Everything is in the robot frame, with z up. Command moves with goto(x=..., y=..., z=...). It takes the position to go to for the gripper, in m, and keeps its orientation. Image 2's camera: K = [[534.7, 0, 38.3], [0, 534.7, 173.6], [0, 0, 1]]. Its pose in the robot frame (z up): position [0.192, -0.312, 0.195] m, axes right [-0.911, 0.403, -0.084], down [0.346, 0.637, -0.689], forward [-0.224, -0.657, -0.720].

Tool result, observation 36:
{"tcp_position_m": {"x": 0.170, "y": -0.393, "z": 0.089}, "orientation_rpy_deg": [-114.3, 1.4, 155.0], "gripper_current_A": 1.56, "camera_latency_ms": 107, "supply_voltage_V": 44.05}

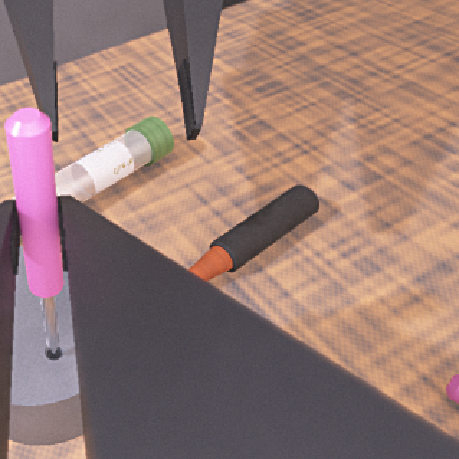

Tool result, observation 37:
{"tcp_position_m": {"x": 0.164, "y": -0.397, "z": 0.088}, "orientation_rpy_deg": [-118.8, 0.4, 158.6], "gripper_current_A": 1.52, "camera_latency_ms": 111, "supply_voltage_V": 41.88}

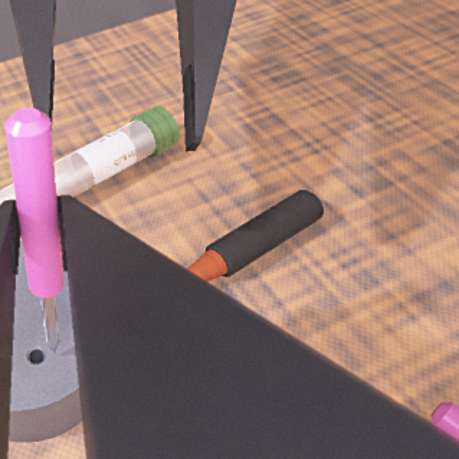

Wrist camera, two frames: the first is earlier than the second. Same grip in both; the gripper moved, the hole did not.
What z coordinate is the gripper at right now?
0.088 m

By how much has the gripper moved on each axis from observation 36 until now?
{"x": -0.006, "y": -0.004, "z": -0.001}
